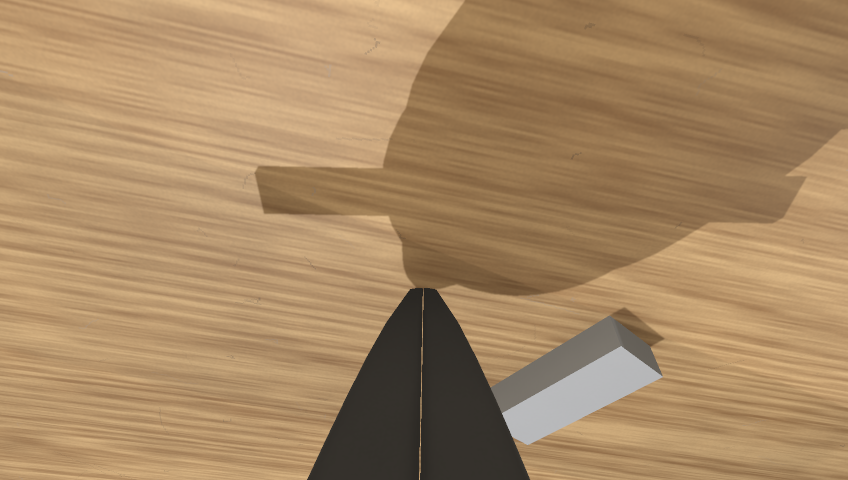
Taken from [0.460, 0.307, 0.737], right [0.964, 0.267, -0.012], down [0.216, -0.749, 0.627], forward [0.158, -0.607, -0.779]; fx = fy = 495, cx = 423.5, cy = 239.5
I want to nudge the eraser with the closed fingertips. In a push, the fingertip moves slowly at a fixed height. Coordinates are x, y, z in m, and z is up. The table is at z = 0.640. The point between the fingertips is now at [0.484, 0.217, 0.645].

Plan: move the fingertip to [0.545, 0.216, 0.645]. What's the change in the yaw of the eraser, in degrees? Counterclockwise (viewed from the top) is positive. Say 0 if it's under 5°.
-23
